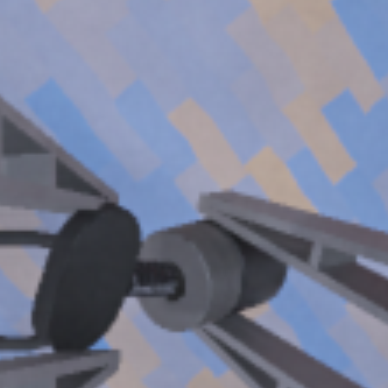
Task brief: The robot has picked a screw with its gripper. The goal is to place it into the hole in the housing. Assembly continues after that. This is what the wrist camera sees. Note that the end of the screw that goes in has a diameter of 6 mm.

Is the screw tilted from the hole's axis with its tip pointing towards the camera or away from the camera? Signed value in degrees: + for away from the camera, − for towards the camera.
7

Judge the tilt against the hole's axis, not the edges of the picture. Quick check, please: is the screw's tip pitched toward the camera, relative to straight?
No
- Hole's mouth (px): (168, 282)
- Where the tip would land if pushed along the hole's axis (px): (194, 270)
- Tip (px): (164, 279)
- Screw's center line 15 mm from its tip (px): (106, 279)
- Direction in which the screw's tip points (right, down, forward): [0.64, -0.03, 0.76]
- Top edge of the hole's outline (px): (163, 263)

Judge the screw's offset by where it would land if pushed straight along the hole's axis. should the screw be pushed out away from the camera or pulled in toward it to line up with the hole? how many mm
pushed out away from the camera, 6 mm
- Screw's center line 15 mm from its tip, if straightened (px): (101, 298)
